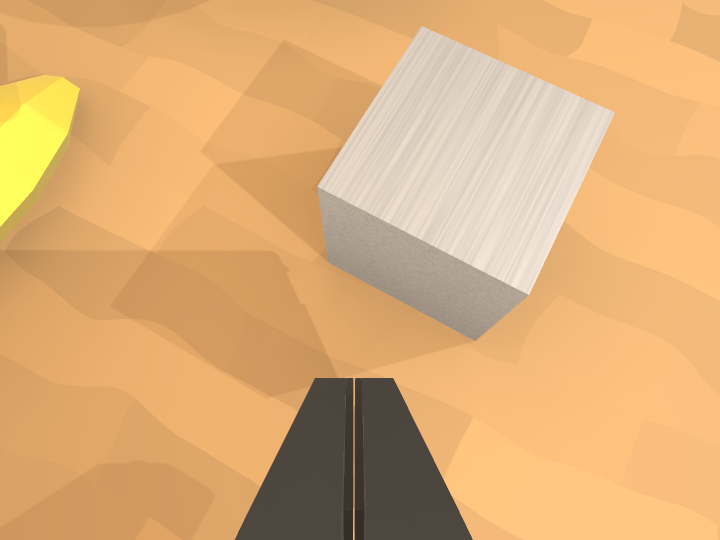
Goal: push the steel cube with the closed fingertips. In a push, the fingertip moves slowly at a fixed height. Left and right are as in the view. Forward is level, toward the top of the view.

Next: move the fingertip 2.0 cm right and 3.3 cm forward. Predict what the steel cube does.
It slides, and turns counterclockwise by about 15° (seen from above).

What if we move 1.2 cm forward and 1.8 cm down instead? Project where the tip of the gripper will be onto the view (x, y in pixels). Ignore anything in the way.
[354, 351]

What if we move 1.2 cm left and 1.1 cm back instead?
[280, 476]
